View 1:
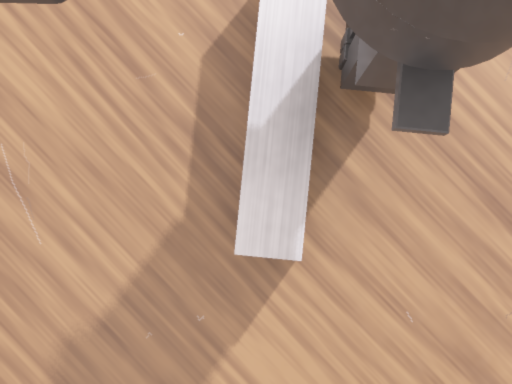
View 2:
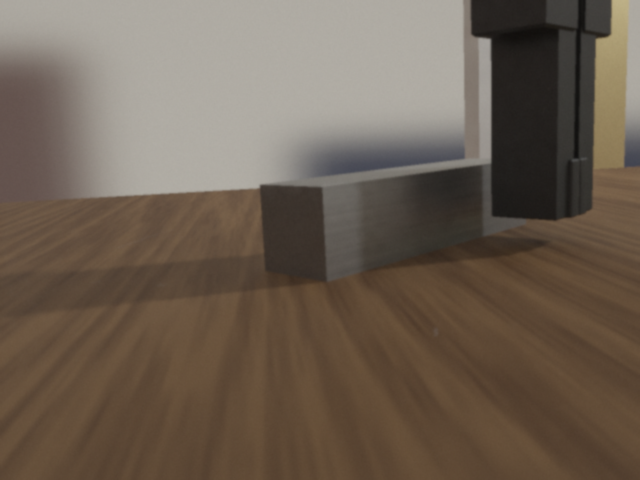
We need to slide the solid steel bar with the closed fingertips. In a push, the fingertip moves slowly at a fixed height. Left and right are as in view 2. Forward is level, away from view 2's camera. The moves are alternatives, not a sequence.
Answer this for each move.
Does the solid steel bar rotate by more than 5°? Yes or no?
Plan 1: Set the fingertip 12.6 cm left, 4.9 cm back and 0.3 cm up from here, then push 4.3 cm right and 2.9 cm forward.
No
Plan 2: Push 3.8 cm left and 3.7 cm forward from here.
Yes
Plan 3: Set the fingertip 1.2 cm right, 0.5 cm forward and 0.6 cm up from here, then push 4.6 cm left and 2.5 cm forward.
Yes
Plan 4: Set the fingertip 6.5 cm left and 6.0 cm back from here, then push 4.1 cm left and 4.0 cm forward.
Yes
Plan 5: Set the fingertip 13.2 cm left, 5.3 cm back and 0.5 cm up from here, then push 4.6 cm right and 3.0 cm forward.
No
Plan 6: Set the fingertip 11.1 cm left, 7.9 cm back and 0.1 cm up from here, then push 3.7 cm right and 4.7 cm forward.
No
